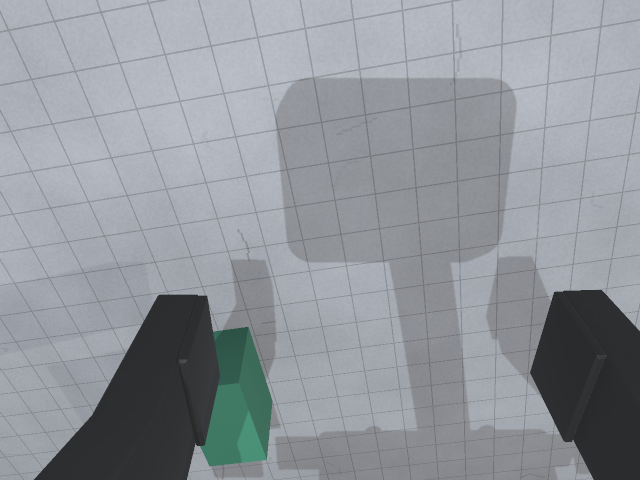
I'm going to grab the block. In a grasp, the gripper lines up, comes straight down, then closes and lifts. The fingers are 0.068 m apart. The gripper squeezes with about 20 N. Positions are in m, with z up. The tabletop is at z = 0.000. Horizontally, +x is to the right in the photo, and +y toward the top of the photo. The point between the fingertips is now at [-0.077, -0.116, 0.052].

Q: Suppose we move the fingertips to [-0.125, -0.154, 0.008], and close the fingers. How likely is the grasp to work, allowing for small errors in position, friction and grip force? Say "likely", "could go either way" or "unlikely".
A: could go either way
